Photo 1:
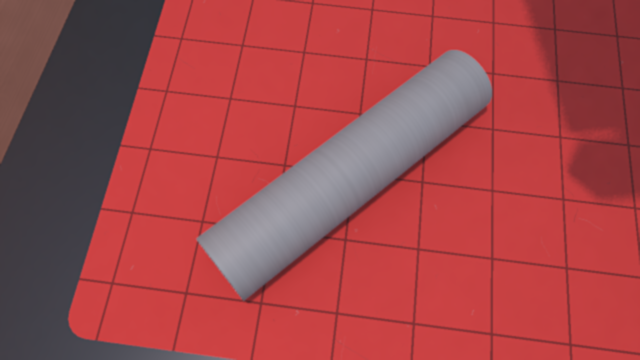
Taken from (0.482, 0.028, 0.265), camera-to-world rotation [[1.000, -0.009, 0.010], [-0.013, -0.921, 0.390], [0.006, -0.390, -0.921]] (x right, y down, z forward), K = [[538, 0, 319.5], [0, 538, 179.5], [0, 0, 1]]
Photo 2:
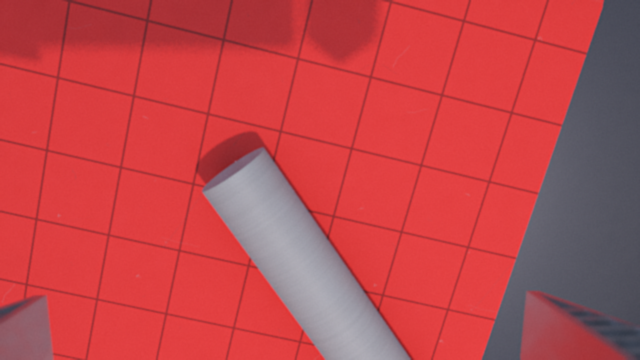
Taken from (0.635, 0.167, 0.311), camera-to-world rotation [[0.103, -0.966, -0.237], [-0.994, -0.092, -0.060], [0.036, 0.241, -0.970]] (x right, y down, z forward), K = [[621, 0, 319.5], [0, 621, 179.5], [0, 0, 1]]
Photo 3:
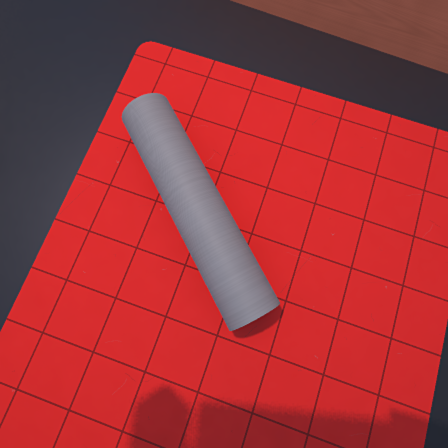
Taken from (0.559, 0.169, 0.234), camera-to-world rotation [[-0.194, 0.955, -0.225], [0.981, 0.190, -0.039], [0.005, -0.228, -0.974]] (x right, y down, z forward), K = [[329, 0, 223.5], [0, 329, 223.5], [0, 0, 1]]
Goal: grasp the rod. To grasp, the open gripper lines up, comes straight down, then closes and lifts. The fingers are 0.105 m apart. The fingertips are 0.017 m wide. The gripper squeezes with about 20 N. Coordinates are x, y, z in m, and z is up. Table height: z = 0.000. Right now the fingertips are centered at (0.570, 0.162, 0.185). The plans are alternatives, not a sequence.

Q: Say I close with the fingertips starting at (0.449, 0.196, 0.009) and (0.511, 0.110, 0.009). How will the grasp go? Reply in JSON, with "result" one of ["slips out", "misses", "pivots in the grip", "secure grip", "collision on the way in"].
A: {"result": "secure grip"}

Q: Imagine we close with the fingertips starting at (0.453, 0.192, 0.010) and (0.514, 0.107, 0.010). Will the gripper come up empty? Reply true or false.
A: false

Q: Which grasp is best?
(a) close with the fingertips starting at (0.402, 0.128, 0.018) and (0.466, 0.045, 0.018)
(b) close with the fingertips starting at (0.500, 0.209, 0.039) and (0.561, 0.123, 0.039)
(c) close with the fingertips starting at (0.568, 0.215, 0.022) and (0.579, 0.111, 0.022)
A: (a)

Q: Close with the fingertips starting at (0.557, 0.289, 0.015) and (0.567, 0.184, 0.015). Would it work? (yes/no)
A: no

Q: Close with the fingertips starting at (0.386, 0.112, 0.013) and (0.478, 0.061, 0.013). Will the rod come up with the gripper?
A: No
